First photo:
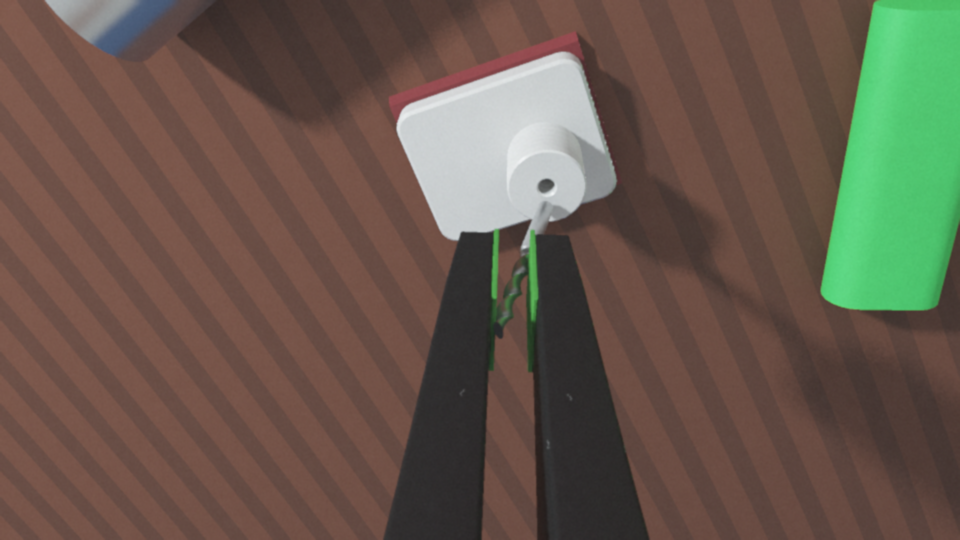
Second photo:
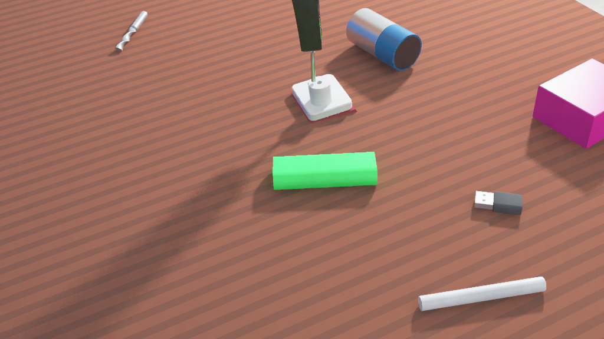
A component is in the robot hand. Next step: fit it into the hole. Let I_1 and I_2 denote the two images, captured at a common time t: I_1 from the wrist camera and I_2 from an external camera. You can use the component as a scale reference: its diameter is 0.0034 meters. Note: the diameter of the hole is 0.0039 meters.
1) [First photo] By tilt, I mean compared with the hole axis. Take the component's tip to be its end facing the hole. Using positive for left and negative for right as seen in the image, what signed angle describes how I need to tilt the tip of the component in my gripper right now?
10°
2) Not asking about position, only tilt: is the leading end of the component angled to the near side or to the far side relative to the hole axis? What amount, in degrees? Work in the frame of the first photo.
far side, 6°
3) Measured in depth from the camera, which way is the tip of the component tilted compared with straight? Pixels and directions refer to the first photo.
Away from the camera
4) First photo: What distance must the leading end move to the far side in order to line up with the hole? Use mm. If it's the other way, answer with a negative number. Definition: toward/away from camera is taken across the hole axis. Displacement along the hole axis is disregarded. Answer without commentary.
-4
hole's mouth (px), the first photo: [546, 187]
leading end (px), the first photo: [545, 207]
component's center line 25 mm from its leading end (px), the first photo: [527, 254]
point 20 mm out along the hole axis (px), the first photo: [550, 230]
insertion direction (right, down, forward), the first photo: [0.04, -0.51, 0.86]
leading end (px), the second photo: [313, 81]
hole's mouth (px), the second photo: [319, 82]
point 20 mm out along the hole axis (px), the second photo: [316, 60]
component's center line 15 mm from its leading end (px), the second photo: [313, 63]
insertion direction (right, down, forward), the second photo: [0.12, 0.74, 0.66]
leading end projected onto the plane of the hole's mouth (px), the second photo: [313, 82]
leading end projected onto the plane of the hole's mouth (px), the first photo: [545, 204]
